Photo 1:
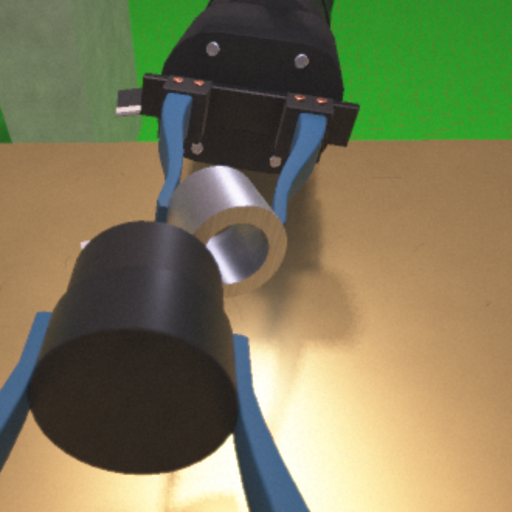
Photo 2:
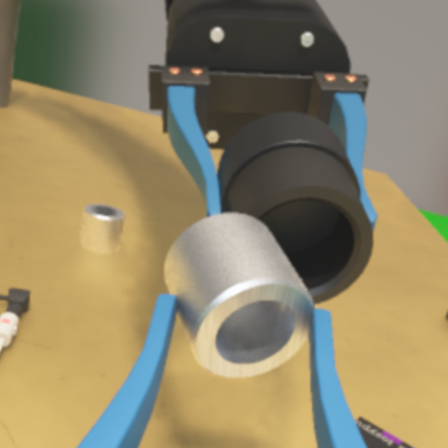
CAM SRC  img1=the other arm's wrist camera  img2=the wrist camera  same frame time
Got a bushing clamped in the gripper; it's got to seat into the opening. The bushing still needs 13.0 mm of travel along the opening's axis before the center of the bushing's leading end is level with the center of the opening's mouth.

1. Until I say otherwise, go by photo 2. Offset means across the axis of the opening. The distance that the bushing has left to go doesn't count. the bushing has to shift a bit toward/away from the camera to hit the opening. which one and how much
away, 9.8 mm

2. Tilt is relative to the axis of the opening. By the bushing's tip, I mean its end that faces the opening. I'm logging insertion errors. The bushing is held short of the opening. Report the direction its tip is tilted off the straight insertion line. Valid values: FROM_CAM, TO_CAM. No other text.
TO_CAM

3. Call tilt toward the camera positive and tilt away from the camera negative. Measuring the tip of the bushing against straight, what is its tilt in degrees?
+4°

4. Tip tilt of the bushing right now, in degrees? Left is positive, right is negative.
+13°
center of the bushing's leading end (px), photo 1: (235, 254)
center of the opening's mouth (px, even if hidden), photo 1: (146, 289)
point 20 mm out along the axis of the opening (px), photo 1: (151, 247)
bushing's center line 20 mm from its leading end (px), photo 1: (214, 217)
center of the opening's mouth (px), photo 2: (301, 251)
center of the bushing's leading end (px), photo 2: (221, 264)
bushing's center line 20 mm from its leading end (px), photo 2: (249, 320)
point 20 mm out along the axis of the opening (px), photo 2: (314, 301)
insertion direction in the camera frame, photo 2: [-0.06, -0.67, 0.74]
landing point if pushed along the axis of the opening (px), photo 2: (218, 233)
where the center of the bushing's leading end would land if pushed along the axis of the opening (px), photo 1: (238, 282)
